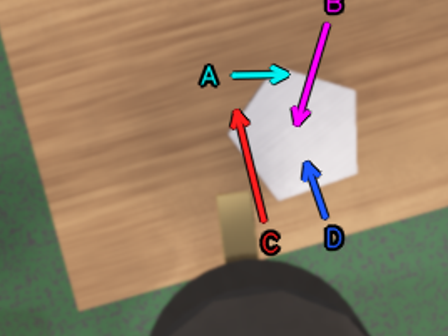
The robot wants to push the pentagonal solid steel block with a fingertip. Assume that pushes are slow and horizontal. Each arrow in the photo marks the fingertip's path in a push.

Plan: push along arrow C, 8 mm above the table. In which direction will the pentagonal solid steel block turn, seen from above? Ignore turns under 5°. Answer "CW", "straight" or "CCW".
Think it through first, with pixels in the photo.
The push goes from (263, 220) to (236, 112).
In the photo, it goes mostly up.
The center of mass is at (296, 132).
The push's line passes left of the center of mass.
Pushing up, left of the center of mass, turns it clockwise.
Answer: CW
